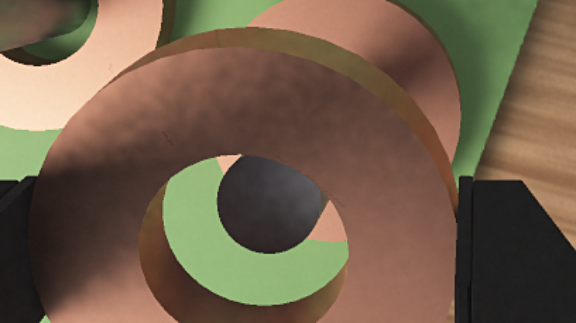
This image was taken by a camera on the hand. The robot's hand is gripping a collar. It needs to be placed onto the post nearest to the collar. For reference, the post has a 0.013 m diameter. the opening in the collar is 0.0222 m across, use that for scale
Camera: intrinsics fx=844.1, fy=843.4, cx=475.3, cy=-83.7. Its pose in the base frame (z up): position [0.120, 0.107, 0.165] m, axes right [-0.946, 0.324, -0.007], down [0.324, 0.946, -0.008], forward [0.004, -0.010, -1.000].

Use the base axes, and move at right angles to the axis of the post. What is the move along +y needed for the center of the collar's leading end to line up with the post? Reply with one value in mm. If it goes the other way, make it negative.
0.6
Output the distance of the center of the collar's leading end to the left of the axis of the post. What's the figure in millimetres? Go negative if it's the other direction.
-1.3
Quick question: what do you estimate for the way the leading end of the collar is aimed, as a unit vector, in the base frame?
[-0.05, -0.18, -0.98]
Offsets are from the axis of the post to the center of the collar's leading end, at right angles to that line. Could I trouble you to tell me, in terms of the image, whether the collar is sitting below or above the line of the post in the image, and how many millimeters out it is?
Above, 1.1 mm
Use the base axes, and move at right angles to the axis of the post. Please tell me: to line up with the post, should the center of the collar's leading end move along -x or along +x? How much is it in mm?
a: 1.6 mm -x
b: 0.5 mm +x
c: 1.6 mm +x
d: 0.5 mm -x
c
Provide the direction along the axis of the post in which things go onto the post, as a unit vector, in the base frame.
[0.00, 0.00, -1.00]
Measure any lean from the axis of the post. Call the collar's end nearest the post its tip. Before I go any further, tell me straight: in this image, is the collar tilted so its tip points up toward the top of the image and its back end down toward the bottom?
Yes
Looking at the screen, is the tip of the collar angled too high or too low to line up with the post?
Too high
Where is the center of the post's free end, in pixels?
(268, 201)
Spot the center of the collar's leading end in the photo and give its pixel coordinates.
(260, 217)
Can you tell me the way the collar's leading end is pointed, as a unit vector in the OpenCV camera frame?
[0.00, -0.18, 0.98]
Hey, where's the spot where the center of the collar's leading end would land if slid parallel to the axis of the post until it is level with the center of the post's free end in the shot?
(279, 192)
